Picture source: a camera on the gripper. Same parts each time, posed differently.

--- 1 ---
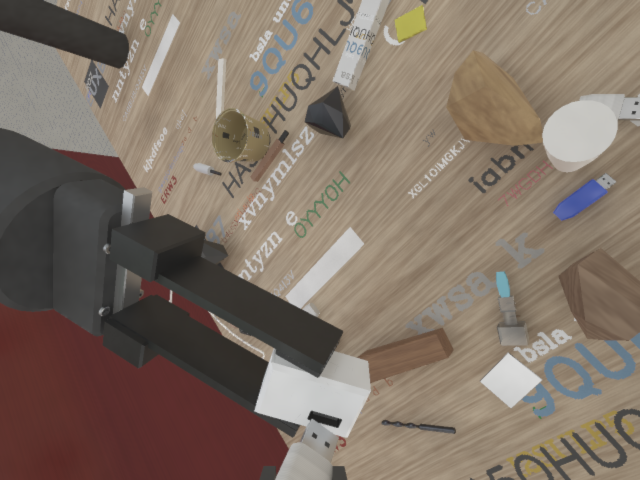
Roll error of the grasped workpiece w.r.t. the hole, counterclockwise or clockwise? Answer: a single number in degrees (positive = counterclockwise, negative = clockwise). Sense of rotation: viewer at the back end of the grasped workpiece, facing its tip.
-9

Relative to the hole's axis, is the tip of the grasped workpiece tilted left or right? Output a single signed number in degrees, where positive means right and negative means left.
15

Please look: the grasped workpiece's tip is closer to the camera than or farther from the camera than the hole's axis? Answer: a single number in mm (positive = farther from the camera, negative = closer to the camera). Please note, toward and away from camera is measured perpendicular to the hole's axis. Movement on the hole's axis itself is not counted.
1.6

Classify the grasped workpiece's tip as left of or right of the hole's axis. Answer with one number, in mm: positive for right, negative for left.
-0.4

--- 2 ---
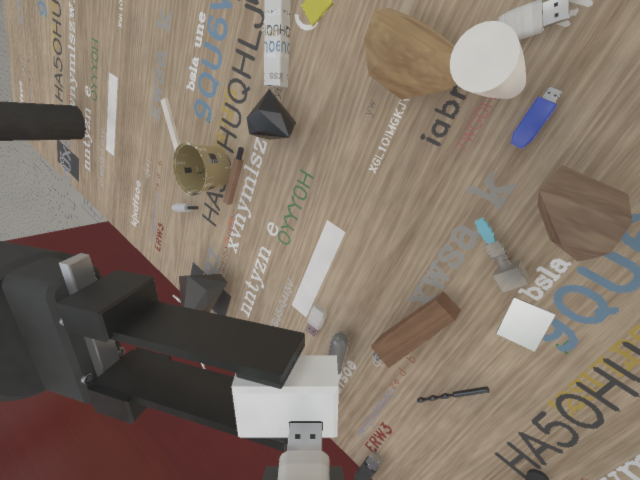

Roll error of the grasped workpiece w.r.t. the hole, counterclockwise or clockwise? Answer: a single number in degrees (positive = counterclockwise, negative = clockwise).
0

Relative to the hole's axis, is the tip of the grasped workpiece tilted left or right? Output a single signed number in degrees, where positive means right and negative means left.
0

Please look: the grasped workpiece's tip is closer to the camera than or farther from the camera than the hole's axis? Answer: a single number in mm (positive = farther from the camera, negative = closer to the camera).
0.0

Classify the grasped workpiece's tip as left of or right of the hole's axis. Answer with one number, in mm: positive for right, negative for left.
0.0

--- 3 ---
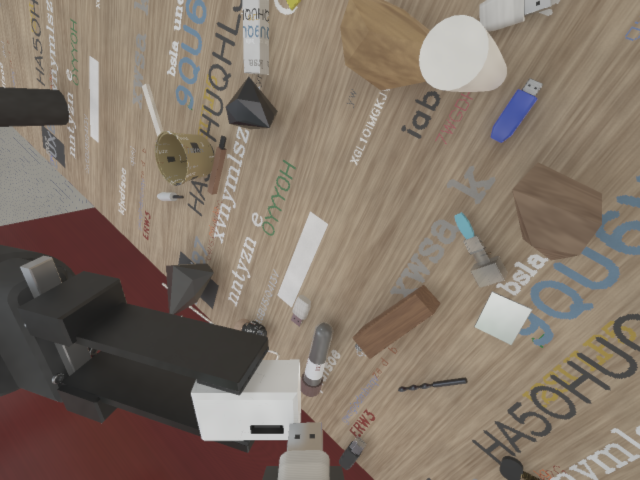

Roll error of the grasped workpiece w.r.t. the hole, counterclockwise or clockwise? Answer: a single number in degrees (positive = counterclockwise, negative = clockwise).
3

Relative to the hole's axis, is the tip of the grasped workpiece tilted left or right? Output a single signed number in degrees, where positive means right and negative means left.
0

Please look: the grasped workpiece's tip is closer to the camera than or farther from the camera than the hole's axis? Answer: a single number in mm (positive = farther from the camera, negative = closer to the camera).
-4.2

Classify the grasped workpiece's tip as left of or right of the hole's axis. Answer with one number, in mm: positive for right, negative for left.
14.4

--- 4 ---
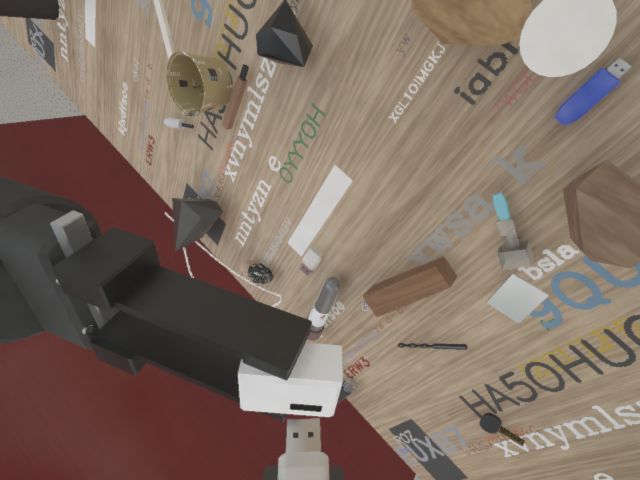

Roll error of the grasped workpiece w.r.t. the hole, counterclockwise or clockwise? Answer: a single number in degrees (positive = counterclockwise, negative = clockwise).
6

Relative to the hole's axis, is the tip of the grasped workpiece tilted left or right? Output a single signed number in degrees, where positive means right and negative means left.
-3

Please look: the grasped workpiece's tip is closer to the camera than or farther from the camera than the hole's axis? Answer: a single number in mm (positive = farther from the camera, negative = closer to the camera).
-4.8

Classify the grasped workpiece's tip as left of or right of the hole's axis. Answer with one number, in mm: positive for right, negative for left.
-0.5

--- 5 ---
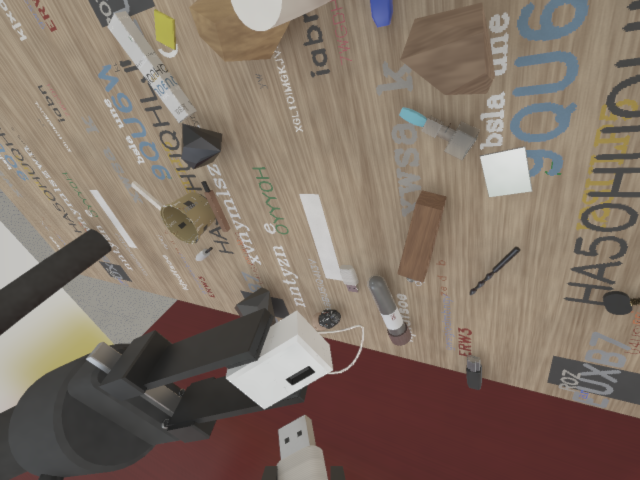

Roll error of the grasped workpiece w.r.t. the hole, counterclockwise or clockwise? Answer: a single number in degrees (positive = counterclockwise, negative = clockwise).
-4

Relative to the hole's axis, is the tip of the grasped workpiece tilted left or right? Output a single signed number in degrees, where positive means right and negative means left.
-6

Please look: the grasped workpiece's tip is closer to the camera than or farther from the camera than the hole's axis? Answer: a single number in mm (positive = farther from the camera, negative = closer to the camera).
-0.5

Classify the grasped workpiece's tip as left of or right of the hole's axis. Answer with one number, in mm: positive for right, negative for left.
-2.9
